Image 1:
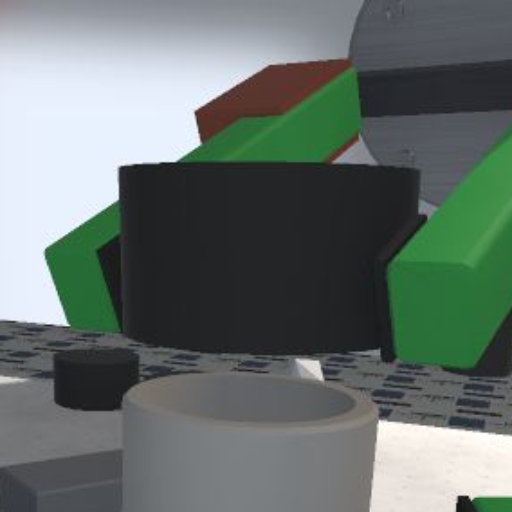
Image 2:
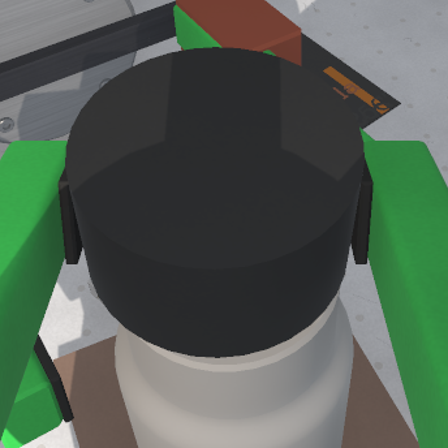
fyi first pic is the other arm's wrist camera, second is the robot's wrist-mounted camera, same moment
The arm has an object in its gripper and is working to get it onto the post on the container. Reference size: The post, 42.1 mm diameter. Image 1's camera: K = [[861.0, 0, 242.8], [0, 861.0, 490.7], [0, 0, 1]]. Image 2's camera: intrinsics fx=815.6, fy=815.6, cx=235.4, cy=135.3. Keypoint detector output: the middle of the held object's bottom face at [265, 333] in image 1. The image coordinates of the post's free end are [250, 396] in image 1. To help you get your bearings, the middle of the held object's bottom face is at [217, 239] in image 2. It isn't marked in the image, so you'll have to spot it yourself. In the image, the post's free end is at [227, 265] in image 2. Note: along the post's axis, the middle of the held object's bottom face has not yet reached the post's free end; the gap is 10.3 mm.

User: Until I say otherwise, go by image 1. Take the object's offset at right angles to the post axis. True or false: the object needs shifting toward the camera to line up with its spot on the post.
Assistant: True
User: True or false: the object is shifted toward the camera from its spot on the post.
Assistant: False
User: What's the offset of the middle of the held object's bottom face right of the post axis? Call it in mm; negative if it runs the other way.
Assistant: 1.9
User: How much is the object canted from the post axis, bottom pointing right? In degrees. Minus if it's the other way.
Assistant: 2
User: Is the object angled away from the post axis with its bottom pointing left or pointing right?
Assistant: right
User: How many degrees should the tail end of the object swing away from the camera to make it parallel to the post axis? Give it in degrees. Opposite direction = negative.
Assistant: -1
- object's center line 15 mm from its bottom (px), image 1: [267, 236]
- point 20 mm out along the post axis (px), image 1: [256, 271]
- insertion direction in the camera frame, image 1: [-0.04, 0.95, 0.32]
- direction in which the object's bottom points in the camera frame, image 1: [-0.01, 0.95, 0.30]
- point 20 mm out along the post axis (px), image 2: [222, 197]
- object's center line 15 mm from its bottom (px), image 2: [216, 185]
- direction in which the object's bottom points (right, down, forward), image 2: [0.00, 0.69, 0.73]
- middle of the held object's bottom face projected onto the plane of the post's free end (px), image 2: [220, 272]
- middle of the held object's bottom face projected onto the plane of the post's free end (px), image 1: [262, 395]
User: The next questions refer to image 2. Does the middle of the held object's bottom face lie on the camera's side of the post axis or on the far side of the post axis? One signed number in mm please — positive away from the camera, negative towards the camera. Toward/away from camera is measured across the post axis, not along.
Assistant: -1.5
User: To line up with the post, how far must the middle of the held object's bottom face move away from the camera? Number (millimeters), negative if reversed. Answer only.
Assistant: 1.5
